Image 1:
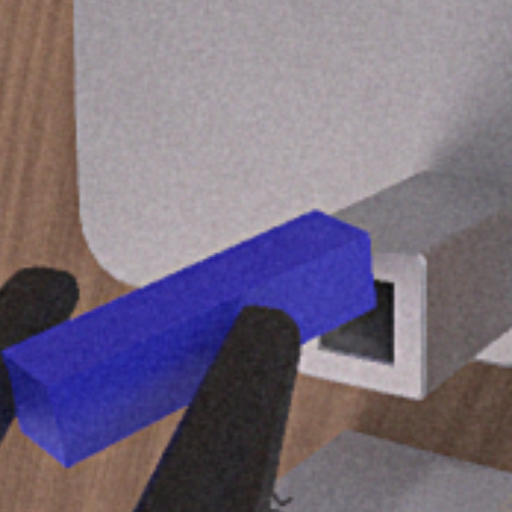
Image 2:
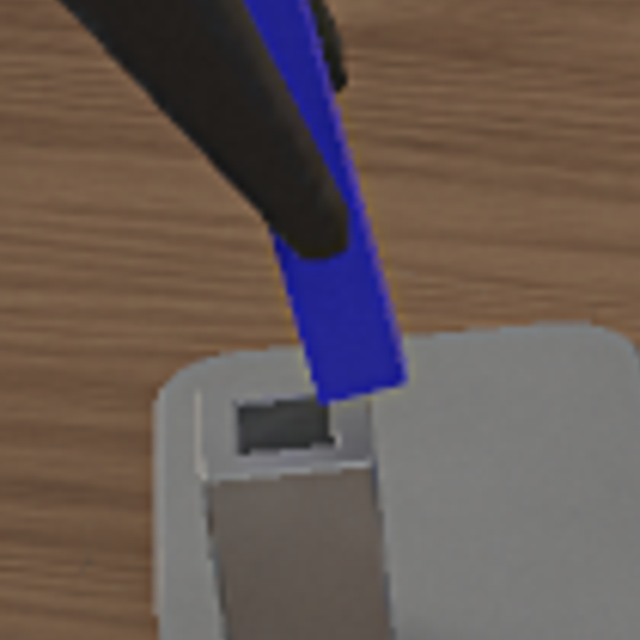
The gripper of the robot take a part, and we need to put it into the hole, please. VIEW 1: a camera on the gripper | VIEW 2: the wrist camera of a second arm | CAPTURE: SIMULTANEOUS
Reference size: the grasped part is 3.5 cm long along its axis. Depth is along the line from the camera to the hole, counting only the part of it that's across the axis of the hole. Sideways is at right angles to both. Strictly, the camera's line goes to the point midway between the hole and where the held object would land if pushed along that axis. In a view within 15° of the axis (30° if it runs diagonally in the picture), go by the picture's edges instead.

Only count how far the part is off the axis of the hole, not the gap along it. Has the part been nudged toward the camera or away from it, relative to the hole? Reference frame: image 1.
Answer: Toward it
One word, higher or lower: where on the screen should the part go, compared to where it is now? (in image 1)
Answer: lower
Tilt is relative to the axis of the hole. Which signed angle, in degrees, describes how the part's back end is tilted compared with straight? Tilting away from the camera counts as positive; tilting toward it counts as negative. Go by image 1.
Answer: +21°
